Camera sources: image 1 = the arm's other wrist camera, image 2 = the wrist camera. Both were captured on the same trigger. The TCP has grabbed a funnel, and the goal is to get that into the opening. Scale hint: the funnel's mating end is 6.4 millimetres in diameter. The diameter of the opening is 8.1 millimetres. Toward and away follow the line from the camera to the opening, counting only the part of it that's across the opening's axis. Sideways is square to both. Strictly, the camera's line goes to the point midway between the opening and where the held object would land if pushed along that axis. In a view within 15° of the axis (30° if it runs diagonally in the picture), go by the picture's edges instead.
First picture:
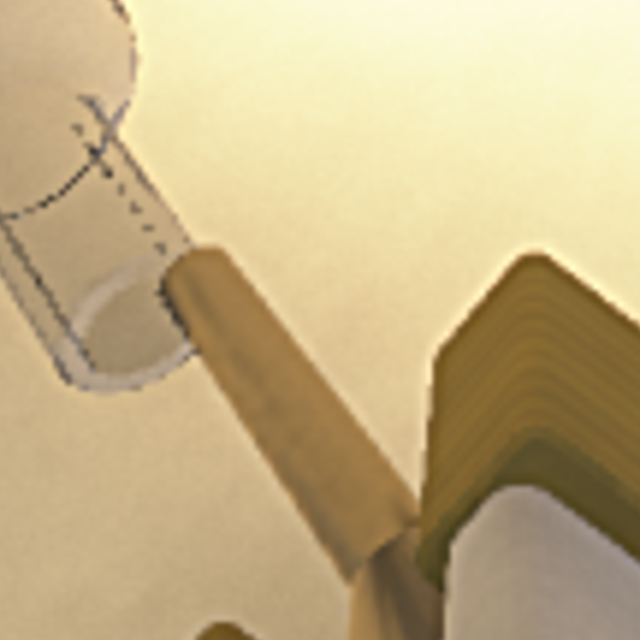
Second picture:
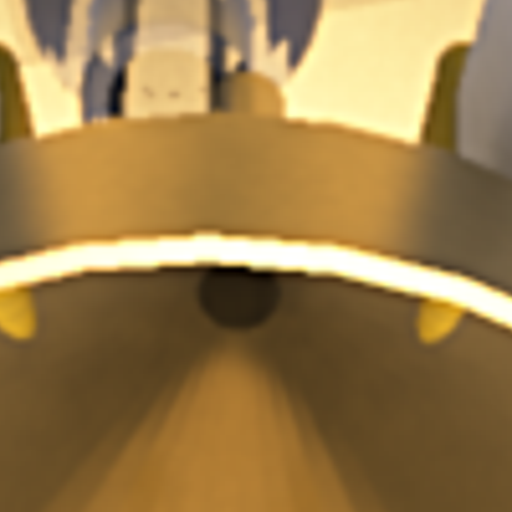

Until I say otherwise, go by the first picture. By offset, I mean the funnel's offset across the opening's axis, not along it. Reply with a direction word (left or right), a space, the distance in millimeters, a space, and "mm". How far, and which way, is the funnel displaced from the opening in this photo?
right 4.6 mm
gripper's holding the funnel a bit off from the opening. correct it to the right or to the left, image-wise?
to the left
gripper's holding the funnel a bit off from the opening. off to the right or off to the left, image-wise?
to the right
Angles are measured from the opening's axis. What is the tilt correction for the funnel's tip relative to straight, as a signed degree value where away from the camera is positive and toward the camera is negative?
+5°
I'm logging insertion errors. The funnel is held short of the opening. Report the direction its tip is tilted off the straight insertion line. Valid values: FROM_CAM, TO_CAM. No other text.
TO_CAM
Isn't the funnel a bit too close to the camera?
Yes
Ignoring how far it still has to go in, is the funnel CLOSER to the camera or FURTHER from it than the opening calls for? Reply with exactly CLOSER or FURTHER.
CLOSER
